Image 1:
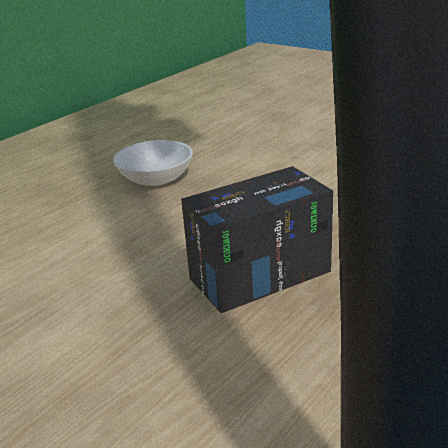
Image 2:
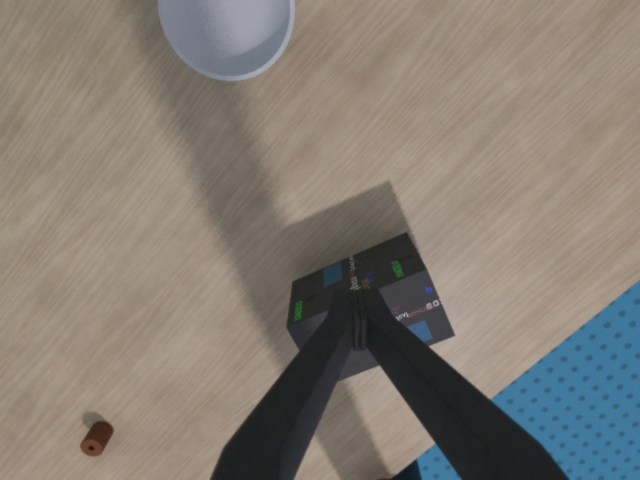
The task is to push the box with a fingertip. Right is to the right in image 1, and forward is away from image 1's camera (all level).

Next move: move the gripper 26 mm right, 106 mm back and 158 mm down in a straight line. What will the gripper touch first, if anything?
The box
